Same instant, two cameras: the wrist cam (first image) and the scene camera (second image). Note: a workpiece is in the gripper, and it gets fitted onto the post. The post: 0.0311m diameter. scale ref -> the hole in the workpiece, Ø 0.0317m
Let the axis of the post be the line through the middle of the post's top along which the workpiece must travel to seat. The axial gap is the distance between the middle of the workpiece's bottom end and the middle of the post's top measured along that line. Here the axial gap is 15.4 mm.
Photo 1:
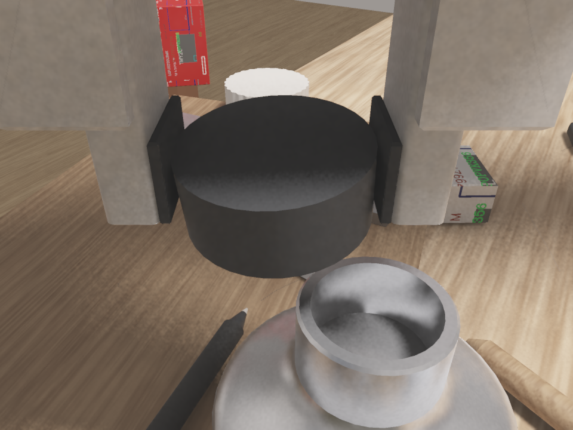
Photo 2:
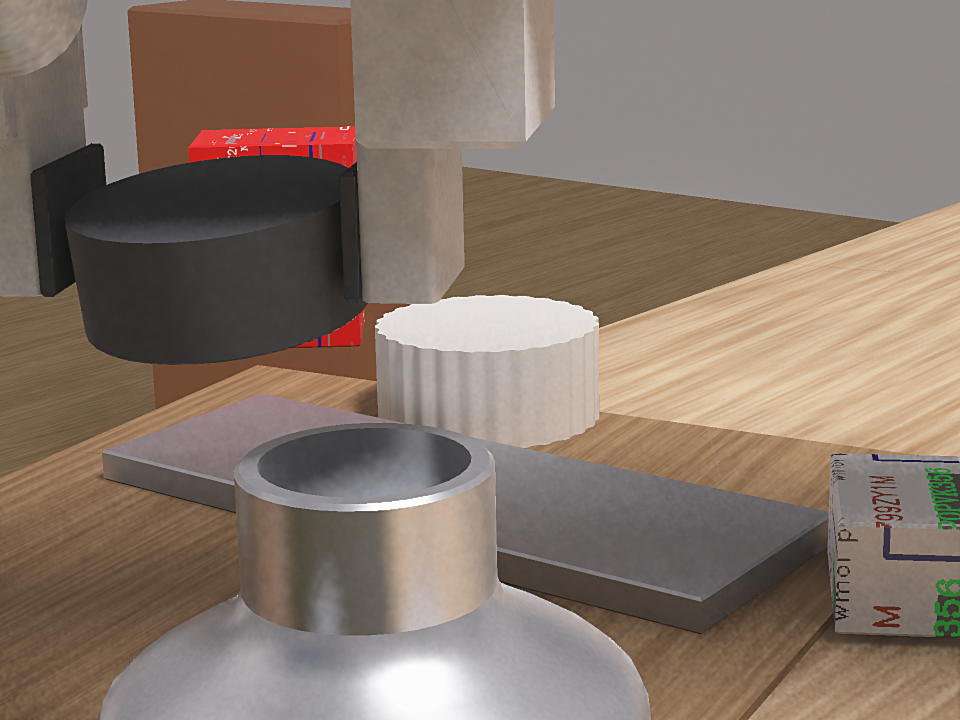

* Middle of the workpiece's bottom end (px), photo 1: [279, 210]
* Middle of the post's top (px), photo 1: [376, 306]
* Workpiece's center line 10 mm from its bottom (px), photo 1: [275, 167]
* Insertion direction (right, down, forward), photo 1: [0.00, 0.82, 0.57]
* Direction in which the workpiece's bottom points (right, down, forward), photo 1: [0.06, 0.75, 0.66]
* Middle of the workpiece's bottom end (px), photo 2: [229, 311]
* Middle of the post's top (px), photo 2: [364, 460]
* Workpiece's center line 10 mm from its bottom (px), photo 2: [217, 234]
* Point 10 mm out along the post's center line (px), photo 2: [361, 380]
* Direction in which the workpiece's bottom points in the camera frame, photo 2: [0.10, 0.93, 0.36]
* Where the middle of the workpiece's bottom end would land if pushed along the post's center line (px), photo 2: [236, 430]
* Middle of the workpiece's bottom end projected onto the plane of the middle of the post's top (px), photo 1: [279, 271]

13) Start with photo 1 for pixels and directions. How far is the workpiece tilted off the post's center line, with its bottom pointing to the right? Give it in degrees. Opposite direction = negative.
3

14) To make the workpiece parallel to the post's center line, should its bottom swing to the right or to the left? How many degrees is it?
Left, 3°

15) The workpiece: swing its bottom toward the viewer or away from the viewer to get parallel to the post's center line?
Toward

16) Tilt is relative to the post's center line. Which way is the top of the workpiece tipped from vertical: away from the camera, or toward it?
toward

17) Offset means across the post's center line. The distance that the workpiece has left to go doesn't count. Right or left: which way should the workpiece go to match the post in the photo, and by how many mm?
Right, 19.8 mm

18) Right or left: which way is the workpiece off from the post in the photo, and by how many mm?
Left, 19.8 mm

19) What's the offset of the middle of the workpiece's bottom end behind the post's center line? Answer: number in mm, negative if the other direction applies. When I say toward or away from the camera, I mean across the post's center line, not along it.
7.9

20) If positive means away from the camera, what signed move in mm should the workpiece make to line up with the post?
-7.9 mm

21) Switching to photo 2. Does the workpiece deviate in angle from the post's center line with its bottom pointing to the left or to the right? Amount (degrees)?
Right, 5°
